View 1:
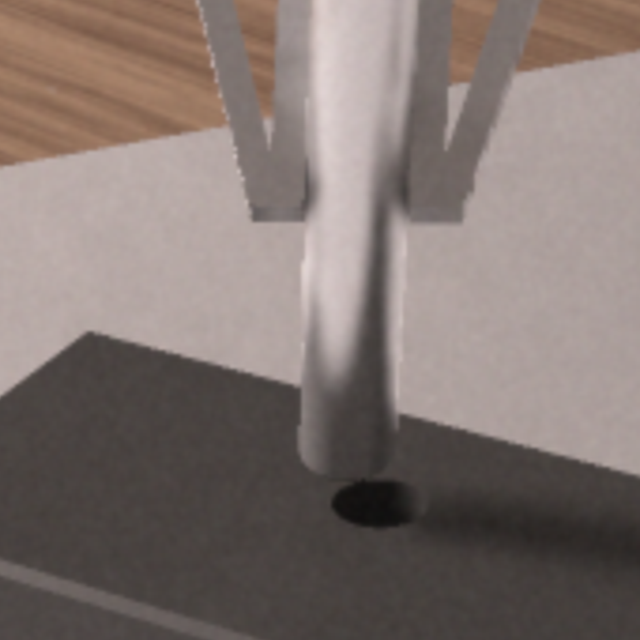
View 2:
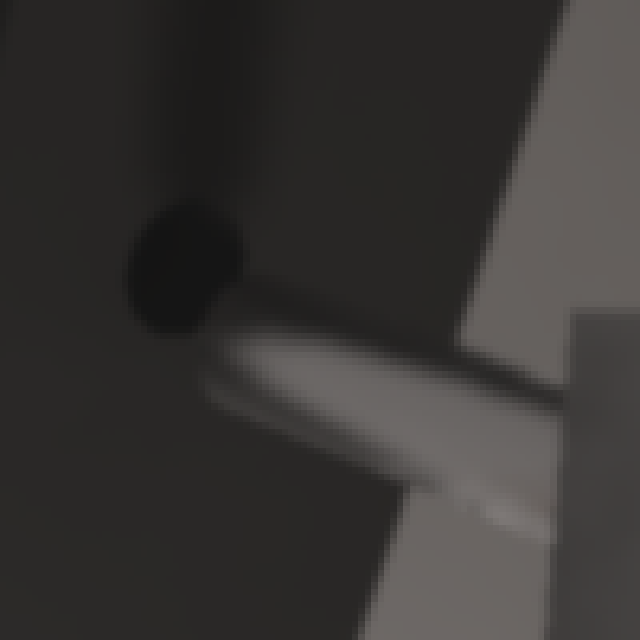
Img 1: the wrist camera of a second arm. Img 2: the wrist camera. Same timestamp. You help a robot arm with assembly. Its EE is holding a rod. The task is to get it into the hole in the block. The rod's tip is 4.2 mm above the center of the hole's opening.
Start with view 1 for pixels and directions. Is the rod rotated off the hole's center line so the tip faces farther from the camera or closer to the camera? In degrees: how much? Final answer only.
8° farther
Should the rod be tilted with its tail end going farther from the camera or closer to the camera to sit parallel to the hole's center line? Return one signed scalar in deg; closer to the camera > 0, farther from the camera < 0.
-8
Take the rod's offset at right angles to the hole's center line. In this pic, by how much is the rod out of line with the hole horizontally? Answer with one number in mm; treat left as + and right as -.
+2.9 mm
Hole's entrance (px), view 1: [379, 503]
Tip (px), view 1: [347, 461]
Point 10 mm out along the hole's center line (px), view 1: [383, 399]
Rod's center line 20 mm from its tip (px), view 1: [354, 261]
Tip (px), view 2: [235, 336]
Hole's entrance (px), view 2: [186, 269]
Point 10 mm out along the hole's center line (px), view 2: [289, 325]
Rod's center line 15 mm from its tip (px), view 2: [428, 411]
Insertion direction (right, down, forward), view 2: [-0.67, -0.43, 0.60]
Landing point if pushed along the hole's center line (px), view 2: [195, 312]
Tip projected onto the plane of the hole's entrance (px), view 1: [345, 503]
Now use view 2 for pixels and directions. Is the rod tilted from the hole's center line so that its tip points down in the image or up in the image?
Down
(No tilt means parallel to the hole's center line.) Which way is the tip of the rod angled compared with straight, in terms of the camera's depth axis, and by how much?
Toward the camera, 6°
